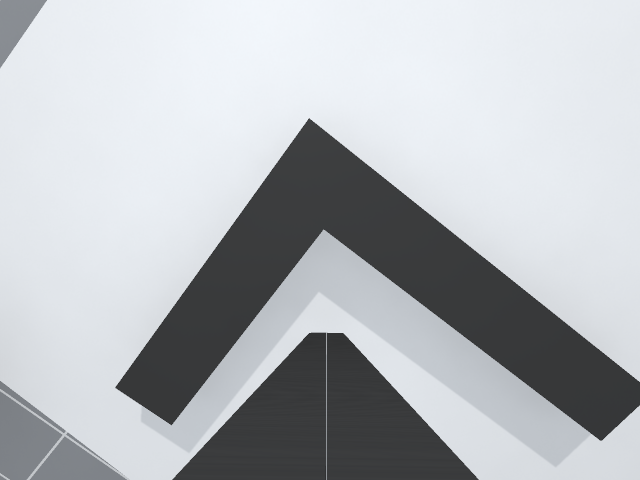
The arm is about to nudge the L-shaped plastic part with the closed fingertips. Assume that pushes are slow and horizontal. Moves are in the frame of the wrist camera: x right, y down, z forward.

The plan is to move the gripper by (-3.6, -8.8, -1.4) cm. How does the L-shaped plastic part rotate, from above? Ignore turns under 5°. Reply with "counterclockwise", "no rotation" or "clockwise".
clockwise

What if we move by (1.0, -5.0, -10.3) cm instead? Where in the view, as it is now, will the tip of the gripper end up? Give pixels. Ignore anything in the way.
(521, 62)

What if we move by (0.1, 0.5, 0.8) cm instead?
(327, 342)

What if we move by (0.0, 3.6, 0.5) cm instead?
(326, 422)

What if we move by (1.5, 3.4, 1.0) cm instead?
(361, 408)

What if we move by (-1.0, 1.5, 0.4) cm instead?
(301, 369)
